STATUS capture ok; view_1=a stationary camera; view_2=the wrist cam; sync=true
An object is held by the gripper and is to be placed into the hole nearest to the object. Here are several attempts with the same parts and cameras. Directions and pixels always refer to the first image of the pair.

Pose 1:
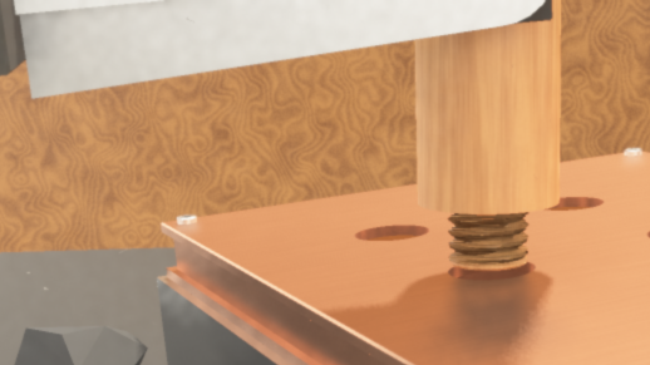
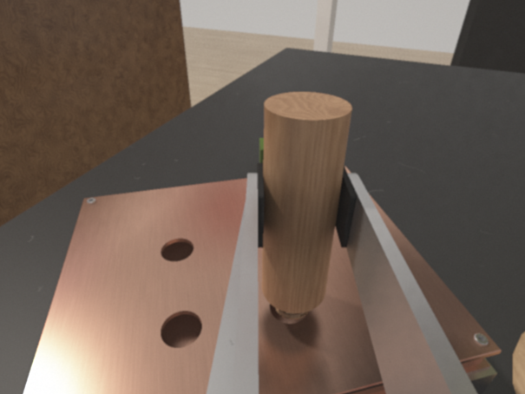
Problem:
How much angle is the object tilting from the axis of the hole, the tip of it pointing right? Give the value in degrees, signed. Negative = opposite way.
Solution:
-3
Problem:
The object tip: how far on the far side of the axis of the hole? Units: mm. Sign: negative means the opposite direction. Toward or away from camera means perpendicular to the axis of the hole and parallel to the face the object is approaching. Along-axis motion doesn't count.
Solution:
-1.5
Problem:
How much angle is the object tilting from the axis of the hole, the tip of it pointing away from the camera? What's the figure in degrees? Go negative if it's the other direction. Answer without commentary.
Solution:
-1

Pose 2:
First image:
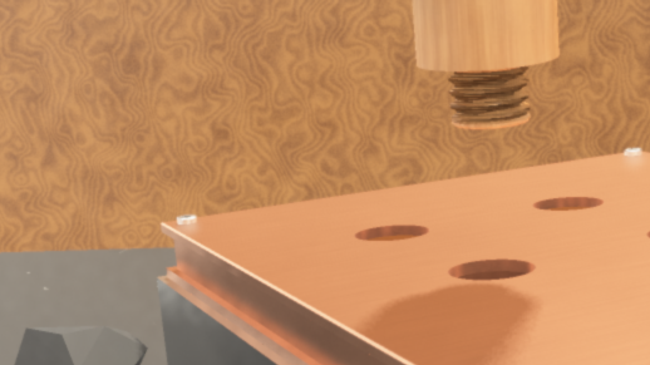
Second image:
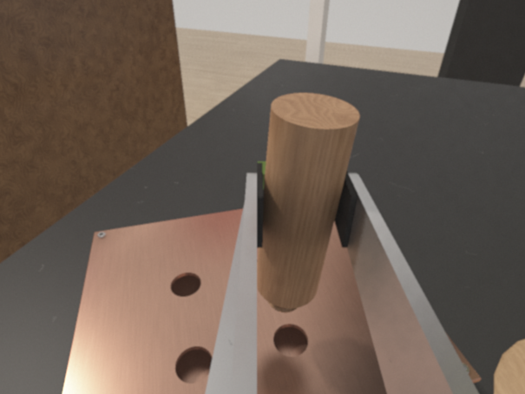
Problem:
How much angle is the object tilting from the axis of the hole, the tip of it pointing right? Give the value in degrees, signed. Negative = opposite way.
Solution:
0
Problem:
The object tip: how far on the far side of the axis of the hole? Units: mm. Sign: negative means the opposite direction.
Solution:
5.0
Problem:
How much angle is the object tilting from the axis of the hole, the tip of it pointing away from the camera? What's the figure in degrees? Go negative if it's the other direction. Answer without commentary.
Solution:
3

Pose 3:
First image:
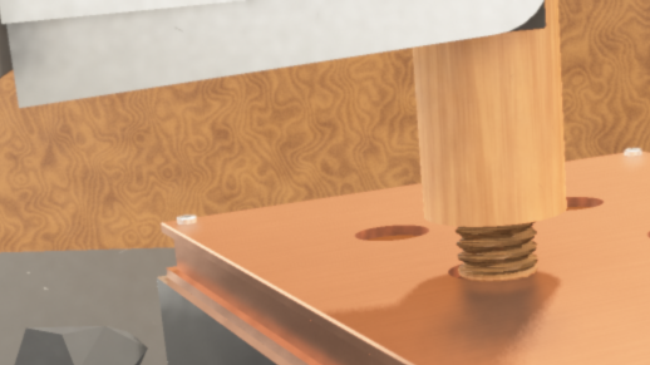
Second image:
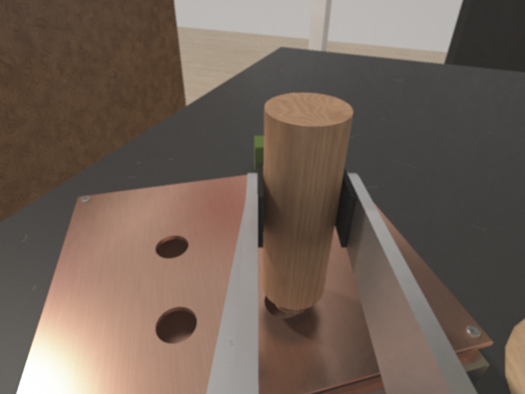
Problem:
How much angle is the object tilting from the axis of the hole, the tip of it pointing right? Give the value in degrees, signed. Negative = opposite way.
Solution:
0
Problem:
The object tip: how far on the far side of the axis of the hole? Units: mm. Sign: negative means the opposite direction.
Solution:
-3.5
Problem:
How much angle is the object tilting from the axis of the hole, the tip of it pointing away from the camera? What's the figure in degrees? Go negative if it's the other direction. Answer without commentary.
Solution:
0

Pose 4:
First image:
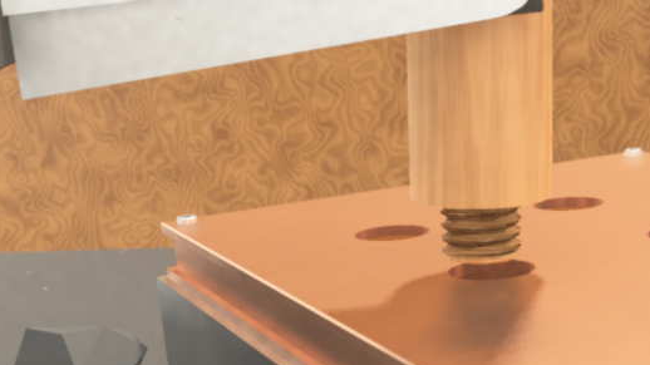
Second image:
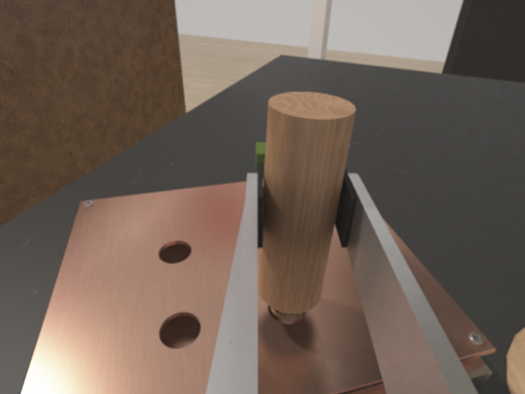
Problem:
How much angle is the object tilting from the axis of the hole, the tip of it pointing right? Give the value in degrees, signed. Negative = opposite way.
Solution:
-3
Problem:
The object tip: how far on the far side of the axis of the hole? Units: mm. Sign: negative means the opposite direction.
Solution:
-0.4
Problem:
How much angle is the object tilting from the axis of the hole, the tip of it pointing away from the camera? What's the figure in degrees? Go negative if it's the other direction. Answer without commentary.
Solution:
1
